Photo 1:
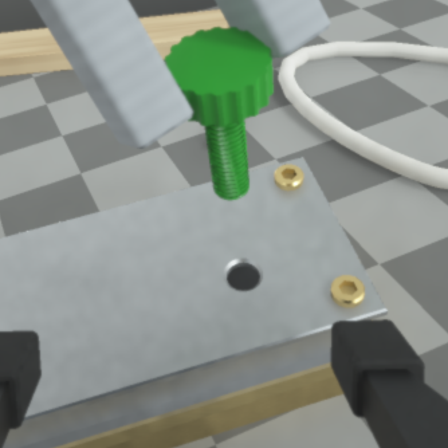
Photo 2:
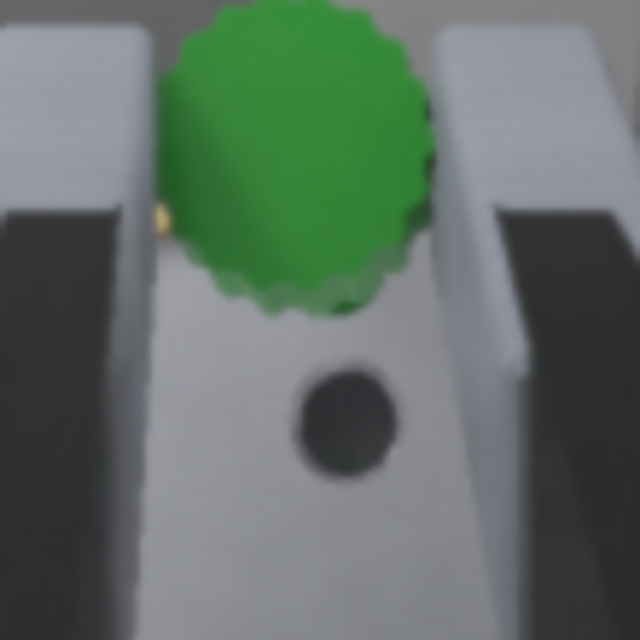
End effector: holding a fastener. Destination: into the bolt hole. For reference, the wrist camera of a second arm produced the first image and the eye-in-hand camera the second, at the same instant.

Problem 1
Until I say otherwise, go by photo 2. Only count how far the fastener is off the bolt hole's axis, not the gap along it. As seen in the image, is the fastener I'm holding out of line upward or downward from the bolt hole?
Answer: upward
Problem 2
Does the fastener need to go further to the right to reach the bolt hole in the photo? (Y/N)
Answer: N
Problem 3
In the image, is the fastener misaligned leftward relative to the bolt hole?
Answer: No
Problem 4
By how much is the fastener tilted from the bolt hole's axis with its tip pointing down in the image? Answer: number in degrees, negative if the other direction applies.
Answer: -2
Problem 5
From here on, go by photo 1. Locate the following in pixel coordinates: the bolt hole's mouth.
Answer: (243, 274)
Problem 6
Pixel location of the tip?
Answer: (231, 187)
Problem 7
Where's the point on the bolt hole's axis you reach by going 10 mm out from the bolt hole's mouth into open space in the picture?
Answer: (241, 243)
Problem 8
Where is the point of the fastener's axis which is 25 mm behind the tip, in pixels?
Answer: (217, 63)
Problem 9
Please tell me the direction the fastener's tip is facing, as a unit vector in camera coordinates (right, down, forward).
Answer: [0.11, 0.67, 0.73]
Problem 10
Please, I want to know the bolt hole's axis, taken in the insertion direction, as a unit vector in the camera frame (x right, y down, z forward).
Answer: [0.08, 0.66, 0.74]
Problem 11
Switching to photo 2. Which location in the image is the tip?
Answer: (336, 263)
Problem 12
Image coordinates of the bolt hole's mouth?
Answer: (347, 420)
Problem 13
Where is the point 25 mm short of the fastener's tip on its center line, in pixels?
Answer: (290, 140)
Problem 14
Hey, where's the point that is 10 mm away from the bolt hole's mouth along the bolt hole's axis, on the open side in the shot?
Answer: (329, 384)
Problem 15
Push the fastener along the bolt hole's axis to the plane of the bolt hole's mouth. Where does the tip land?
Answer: (388, 385)
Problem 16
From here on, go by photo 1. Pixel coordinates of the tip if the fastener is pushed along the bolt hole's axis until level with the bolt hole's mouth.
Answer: (237, 289)
